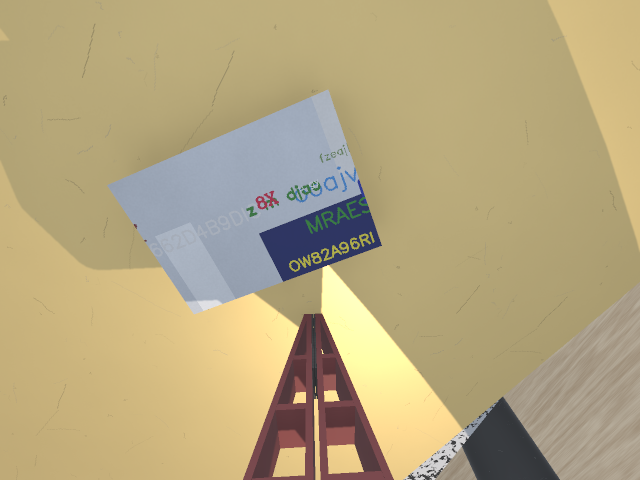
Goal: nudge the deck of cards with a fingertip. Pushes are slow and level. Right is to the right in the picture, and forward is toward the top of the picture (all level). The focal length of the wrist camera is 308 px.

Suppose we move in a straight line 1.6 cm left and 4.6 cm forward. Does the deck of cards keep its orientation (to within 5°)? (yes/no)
yes

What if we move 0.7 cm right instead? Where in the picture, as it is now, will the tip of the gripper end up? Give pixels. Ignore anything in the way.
[328, 327]

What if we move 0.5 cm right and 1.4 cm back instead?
[323, 348]

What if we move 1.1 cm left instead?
[291, 328]
